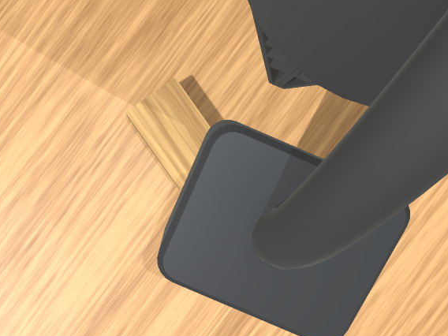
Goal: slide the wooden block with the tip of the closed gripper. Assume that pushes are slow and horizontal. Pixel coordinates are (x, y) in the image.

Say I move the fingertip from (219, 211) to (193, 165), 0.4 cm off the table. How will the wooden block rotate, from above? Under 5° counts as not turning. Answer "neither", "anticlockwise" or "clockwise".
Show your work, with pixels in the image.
In the image, it goes mostly up.
The center of mass is at (177, 135).
The push's line passes through the center of mass.
Pushing up, through the center of mass, slides it with almost no turn.
Answer: neither
